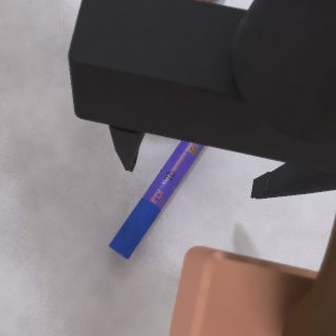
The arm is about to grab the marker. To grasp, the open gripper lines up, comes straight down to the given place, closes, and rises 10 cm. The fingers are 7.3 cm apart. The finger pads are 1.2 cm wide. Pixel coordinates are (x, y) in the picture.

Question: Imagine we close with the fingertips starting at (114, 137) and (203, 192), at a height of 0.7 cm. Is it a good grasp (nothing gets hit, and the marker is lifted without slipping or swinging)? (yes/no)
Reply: yes
